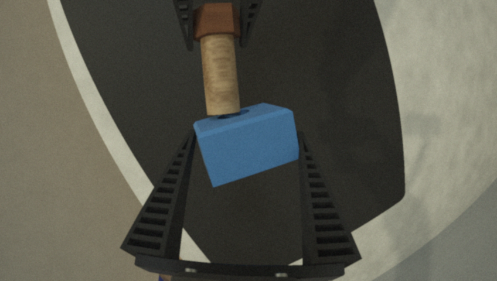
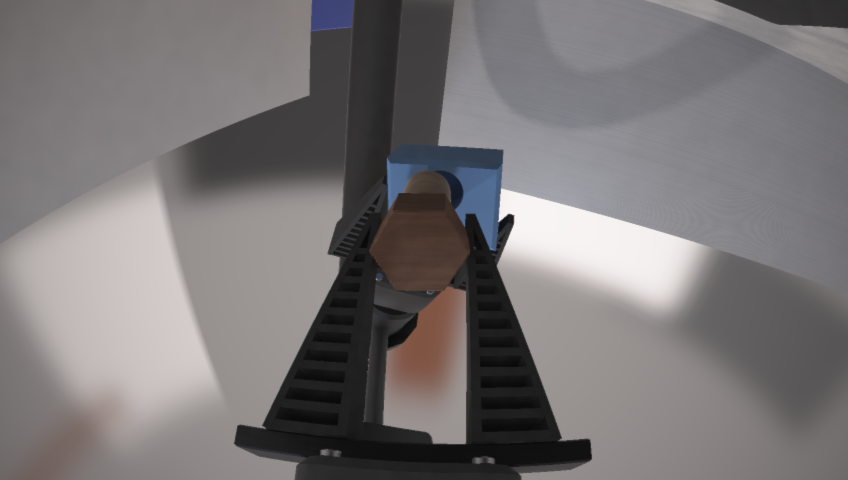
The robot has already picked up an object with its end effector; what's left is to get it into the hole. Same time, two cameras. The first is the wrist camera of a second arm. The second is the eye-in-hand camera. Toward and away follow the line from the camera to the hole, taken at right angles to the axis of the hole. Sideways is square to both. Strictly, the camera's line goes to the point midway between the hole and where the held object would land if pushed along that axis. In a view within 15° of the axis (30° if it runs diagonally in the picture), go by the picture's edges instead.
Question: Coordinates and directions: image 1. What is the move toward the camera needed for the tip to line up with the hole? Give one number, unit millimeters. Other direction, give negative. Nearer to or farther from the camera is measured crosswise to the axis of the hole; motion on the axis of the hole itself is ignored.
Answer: -0.7

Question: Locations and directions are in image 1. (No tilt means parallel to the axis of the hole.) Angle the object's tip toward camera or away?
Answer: away

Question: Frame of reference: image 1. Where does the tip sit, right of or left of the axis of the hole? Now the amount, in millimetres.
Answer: Left, 5.5 mm
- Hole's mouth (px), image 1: [233, 114]
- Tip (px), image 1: [223, 112]
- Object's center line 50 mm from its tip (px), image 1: [216, 32]
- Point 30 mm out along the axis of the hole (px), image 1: [221, 66]
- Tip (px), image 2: [427, 192]
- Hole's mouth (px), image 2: [440, 192]
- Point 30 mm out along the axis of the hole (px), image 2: [427, 217]
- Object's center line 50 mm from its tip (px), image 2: [421, 234]
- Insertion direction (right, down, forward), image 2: [0.20, -0.43, 0.88]
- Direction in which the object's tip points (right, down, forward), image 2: [0.05, -0.38, 0.92]
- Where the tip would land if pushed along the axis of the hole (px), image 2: [428, 190]
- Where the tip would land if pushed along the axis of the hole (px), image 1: [224, 116]
